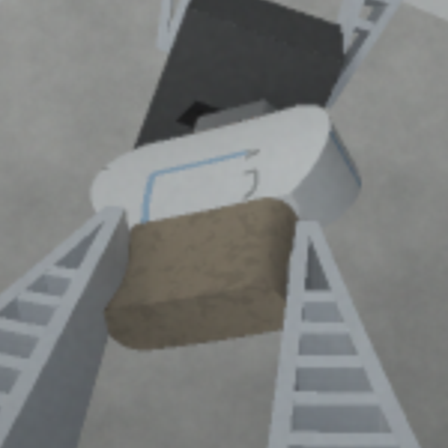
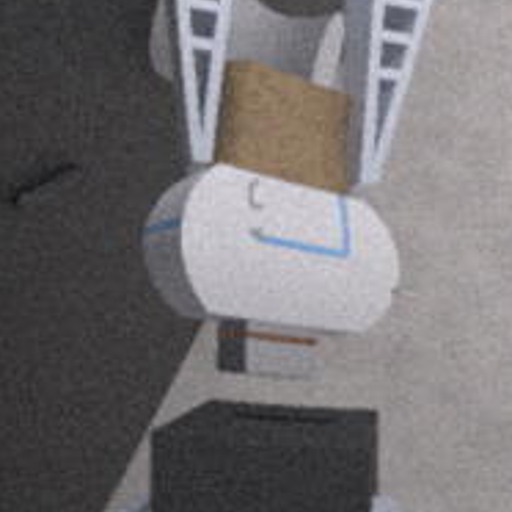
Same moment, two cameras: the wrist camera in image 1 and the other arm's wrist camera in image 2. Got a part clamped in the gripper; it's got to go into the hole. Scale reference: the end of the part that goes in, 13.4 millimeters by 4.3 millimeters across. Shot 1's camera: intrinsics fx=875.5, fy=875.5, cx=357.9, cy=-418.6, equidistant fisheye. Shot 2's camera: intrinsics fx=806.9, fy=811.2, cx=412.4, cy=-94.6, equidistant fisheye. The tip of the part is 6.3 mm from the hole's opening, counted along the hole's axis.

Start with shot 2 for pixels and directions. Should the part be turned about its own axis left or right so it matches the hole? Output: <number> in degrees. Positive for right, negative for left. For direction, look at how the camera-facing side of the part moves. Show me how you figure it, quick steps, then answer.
Across its leading end, its midline runs from (229, 371) to (312, 379)
Matched to the hole, that would run from (223, 372) to (322, 378)
So it's rolled about 43° right
=> -43
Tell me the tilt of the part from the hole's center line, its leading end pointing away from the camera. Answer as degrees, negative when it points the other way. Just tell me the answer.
-10
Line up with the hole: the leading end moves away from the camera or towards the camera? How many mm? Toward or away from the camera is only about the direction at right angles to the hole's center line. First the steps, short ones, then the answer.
Shot 2: leading end at (272, 376), hole at (285, 418)
Shot 1: leading end at (238, 119), hole at (225, 125)
Let g be the gap along the axis, d the offset away from shot 2's camera, and s the offset to the right in shot 2
s ≈ -1.7 mm
In shot 2 it looks 5.4 mm out along the axis: 0.98 g + 0.18 d = 5.4
In shot 1 it looks -1.3 mm out along the axis: 0.46 g + 0.89 d + 0.02 s = -1.3
Solving: g = 6.4 mm, d = -4.7 mm
=> away, 4.7 mm
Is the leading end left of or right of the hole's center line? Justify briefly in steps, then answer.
Leading end at (272, 376), hole at (285, 418)
Gap along the axis ≈ 6.3 mm
Pushed straight in, it lands at (271, 424)
Its miss has a component of 13.6 px left
Scale that way ≈ 8.04 px/mm
Offset = 13.6 / 8.04 = 1.7 mm
=> left
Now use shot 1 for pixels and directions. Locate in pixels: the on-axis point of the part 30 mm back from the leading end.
(206, 262)
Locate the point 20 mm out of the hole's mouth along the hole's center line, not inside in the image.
(210, 190)
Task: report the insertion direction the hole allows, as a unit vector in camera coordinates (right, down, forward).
[-0.04, 0.15, 0.99]
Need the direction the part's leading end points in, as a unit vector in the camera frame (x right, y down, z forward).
[0.00, -0.02, 1.00]
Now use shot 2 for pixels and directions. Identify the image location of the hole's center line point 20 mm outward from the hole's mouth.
(288, 270)
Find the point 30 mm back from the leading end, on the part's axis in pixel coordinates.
(282, 151)
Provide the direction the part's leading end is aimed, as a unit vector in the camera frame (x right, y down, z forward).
[0.01, 0.81, -0.59]
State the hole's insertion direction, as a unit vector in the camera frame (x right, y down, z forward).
[-0.01, 0.90, -0.44]
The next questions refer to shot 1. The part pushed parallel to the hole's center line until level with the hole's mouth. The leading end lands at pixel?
(242, 101)
